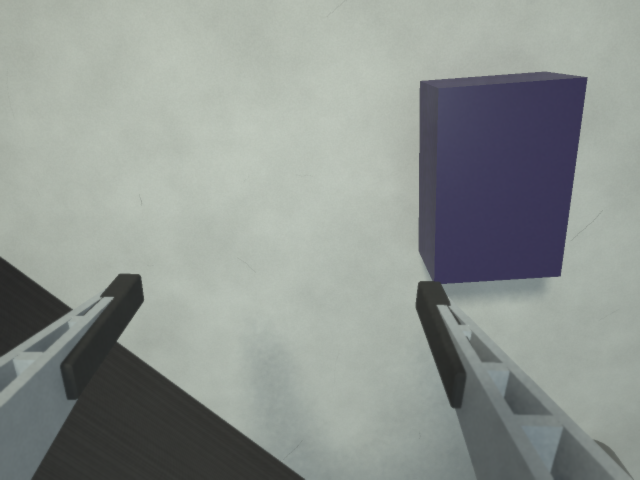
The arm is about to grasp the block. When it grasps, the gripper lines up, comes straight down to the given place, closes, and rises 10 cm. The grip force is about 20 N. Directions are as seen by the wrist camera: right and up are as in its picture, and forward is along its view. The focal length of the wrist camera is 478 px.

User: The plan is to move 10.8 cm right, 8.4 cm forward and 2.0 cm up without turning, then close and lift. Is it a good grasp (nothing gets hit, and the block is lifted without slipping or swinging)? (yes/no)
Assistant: no

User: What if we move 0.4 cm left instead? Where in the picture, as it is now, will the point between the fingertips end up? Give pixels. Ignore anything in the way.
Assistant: (267, 291)

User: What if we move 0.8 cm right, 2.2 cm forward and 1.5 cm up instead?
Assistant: (309, 238)
